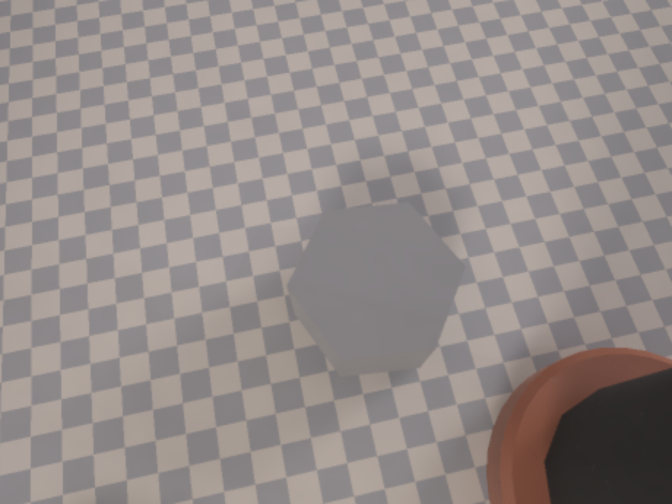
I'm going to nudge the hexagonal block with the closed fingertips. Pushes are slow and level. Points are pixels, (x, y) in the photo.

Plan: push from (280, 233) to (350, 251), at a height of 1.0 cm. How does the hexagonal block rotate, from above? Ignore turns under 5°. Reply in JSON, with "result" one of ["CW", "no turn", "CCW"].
{"result": "CW"}
